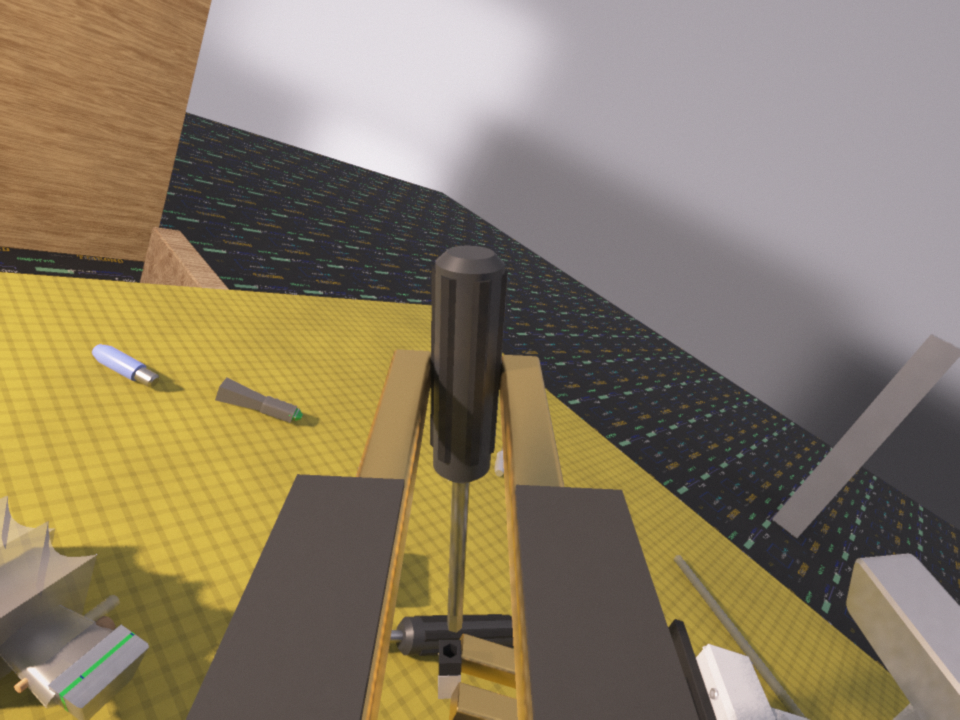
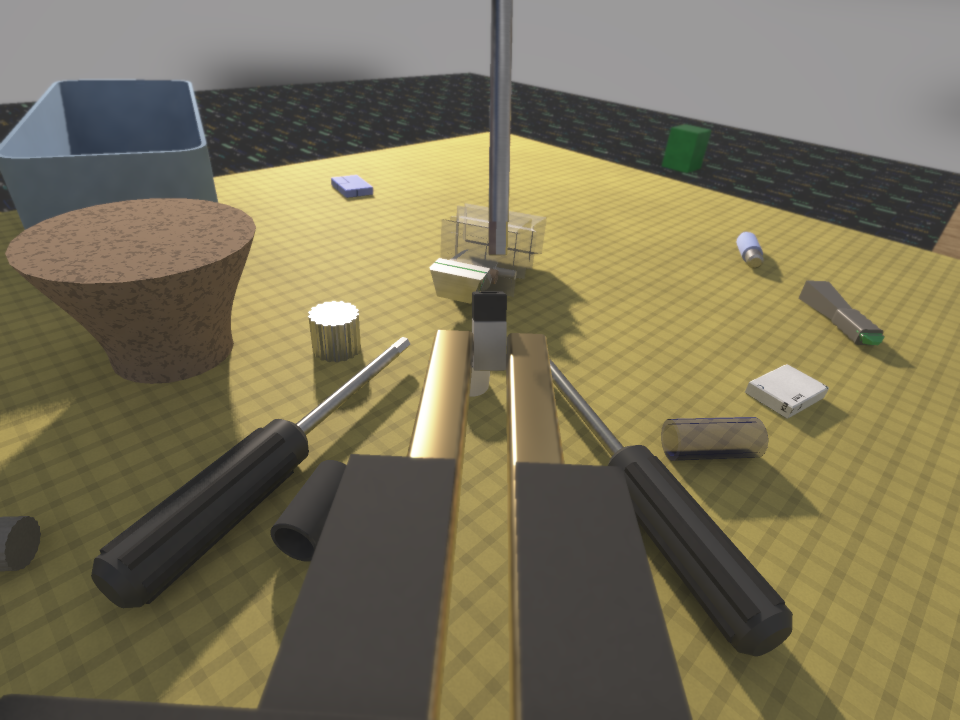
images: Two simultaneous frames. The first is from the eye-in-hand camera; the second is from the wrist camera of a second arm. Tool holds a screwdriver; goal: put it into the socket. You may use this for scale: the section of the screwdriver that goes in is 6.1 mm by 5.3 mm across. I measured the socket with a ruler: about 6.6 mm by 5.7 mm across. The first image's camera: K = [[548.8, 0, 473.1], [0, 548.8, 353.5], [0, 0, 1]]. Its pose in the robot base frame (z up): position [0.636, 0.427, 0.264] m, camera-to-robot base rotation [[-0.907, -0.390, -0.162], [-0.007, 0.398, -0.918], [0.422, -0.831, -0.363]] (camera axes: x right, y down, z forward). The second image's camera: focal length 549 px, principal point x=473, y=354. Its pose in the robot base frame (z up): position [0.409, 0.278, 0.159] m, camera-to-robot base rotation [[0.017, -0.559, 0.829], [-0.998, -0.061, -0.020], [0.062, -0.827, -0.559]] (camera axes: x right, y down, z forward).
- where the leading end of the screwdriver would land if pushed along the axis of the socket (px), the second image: x=497, y=293
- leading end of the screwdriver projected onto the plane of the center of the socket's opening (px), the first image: x=453, y=645
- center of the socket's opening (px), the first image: x=450, y=650
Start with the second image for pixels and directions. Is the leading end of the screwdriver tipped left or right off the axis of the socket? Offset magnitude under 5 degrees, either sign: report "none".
none
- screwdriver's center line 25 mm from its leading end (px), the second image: x=499, y=169
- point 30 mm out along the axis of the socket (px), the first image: x=452, y=599
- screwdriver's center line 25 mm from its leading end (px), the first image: x=456, y=582
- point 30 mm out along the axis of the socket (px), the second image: x=489, y=192
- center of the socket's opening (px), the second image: x=489, y=292
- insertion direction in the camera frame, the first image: [-0.04, 0.89, 0.45]
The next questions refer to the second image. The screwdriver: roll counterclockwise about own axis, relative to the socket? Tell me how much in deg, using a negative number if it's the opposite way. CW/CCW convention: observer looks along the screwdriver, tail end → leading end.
11.7
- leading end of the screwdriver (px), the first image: x=454, y=626
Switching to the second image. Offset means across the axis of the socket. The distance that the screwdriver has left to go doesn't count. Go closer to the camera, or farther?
Farther.
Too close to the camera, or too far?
Too close.
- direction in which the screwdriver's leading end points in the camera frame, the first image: [-0.04, 0.89, 0.45]
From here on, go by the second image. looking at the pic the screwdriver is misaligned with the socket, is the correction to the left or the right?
to the left
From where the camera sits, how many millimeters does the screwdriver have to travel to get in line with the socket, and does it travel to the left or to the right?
2.6 mm, to the left
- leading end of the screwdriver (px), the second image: x=498, y=255
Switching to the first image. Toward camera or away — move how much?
2.5 mm toward the camera.
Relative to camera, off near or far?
Far
